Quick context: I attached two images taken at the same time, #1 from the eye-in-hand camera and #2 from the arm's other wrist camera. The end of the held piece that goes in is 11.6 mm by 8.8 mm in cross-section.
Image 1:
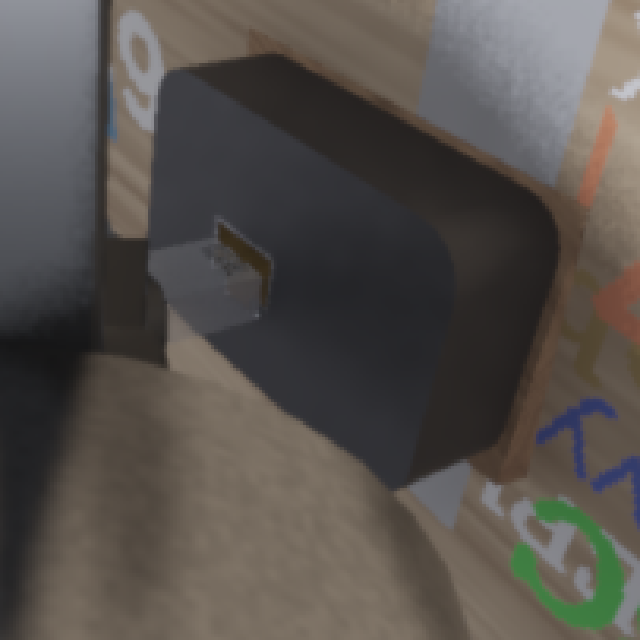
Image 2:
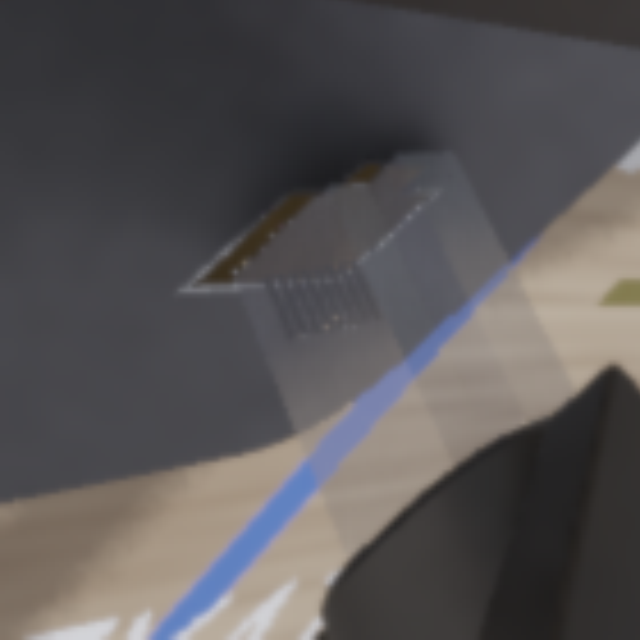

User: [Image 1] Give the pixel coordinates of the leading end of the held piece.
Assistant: [237, 277]
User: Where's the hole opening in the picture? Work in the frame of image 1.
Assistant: [241, 263]
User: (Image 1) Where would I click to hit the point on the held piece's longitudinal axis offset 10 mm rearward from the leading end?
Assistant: [172, 293]
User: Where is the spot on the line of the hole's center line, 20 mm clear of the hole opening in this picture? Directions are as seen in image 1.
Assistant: [112, 300]
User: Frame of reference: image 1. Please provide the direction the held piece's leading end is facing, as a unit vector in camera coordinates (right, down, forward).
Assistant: [0.86, -0.24, 0.44]
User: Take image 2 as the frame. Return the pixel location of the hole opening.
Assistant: [318, 237]
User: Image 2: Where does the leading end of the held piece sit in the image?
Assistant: [350, 218]
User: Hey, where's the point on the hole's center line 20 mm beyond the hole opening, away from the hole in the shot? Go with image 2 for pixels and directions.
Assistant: [470, 623]
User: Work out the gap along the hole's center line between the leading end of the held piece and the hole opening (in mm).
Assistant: 0.5 mm
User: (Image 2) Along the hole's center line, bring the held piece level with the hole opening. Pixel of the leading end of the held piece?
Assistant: [347, 211]
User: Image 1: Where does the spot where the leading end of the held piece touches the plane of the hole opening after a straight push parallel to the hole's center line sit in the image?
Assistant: [239, 276]
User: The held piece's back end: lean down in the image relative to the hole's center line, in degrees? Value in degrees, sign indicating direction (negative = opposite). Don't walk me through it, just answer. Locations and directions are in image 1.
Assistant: -1
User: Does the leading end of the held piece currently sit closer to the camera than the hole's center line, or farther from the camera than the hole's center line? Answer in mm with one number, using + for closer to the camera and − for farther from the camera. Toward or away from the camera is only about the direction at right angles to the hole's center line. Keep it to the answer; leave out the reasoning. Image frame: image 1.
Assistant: -1.3
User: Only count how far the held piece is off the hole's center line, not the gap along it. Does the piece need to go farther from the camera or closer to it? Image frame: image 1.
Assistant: Closer to the camera, by 1.3 mm.
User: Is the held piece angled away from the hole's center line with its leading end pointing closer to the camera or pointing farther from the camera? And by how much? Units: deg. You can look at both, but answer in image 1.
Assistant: closer, 3 deg
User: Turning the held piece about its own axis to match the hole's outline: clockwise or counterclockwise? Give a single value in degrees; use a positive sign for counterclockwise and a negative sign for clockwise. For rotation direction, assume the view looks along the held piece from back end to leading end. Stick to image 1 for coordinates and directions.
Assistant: -2
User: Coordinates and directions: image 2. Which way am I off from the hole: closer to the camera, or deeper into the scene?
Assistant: Closer to the camera.
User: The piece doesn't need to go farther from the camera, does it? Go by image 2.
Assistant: Yes, it does.
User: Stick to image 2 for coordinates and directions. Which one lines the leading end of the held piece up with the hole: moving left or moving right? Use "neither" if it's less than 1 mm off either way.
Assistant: left
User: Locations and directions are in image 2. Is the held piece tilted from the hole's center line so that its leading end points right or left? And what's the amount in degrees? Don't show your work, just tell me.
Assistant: left, 2 deg
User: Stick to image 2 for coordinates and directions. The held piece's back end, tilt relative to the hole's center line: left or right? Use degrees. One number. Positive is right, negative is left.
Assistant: 2
